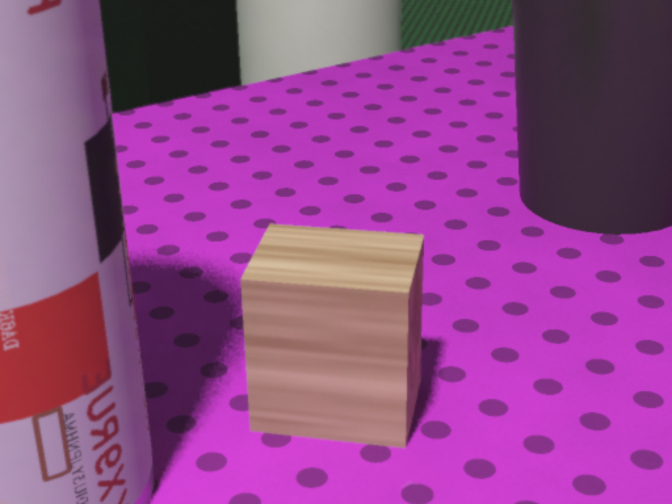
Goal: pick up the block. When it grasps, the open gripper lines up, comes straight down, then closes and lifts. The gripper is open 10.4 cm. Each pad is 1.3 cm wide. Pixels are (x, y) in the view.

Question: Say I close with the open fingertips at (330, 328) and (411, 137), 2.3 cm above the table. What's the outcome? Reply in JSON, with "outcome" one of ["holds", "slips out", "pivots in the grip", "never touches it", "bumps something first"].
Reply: {"outcome": "bumps something first"}
